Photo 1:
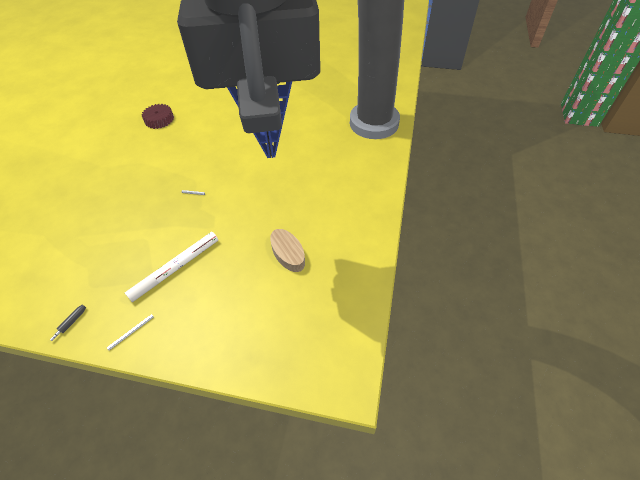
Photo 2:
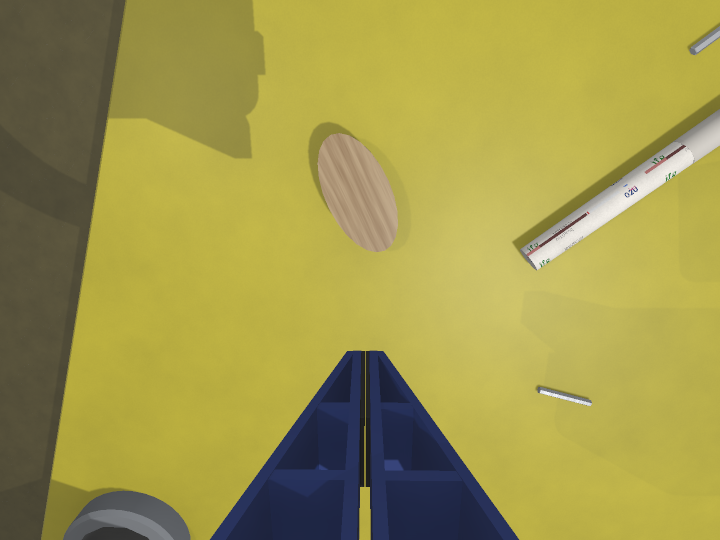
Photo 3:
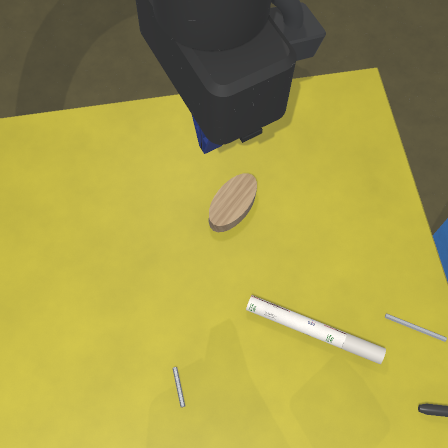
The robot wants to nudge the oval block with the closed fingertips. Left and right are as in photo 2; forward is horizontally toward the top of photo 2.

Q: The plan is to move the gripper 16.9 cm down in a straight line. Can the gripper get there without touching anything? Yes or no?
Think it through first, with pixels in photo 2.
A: Path of the gripper's tip: (365, 379) to (365, 237)
Height above the table: 16.0 cm to -0.9 cm
After 14.3 cm, a finger hits the oval block at (364, 233).
Answer: No
